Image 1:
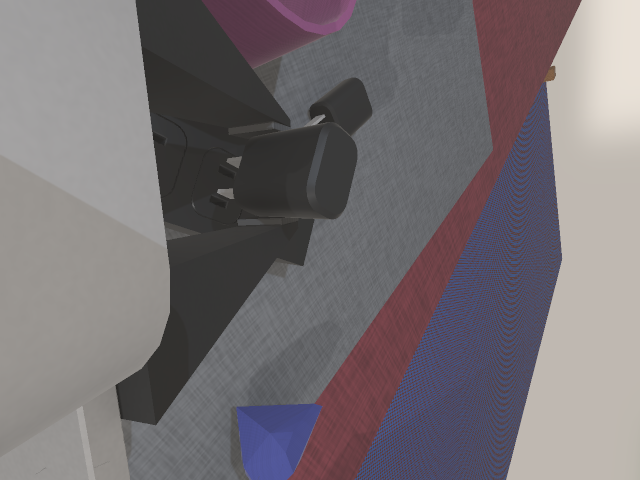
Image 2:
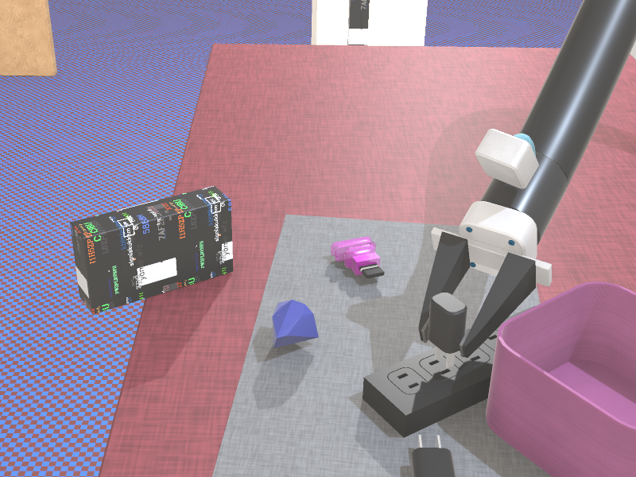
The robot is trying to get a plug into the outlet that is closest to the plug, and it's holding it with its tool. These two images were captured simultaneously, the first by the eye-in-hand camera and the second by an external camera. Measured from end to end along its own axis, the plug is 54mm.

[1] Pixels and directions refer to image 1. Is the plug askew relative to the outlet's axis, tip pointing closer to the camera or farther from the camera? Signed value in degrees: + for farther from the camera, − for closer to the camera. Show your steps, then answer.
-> Tip at (228, 178)
50 mm back along its center line: (326, 172)
If it were straight, that would be at (323, 168)
The difference has a component of 3.3 px farther from the camera
At about 2.26 px/mm, that's 3.3 / 2.26 = 1.5 mm
Its tail end leans asin(1.5 / 50) = 2° that way, so its tip points closer to the camera
Answer: -2

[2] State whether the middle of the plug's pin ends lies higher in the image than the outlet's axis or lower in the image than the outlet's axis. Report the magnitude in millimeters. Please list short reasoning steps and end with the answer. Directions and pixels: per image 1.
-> Tip at (228, 178), outlet at (223, 186)
Gap along the axis ≈ 5.4 mm
Pushed straight in, it lands at (220, 179)
Its miss has a component of 7.5 px up in the image
Scale that way ≈ 2.54 px/mm
Offset = 7.5 / 2.54 = 3.0 mm
Answer: 3.0 mm higher

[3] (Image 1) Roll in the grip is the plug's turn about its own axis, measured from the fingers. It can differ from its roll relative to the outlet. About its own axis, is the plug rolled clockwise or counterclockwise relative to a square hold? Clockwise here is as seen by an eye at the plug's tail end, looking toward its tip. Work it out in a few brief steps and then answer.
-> Across its tip, its midline runs from (223, 195) to (233, 162)
Square in the fingers, that would run from (229, 197) to (226, 160)
So it's rolled about 25° clockwise
Answer: Clockwise

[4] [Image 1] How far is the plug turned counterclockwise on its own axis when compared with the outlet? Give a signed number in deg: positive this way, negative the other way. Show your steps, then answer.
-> Across its tip, its midline runs from (223, 195) to (233, 162)
Matched to the outlet, that would run from (223, 196) to (233, 161)
So it's rolled about 1° clockwise
Answer: -1

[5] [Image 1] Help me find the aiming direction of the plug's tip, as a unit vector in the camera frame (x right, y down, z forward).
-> [-0.75, -0.07, 0.65]

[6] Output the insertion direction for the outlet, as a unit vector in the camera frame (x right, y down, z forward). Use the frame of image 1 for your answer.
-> [-0.73, -0.06, 0.68]

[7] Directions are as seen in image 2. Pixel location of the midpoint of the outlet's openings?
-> (439, 367)

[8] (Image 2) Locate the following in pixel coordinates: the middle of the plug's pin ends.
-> (444, 362)

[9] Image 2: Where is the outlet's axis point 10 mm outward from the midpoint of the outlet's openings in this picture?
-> (440, 356)

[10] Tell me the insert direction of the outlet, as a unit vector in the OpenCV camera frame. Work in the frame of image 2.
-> [-0.02, 0.87, 0.50]

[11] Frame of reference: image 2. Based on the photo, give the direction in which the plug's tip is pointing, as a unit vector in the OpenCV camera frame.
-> [0.01, 0.86, 0.51]

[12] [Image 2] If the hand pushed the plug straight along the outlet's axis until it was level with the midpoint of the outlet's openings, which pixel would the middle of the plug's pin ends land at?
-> (443, 367)
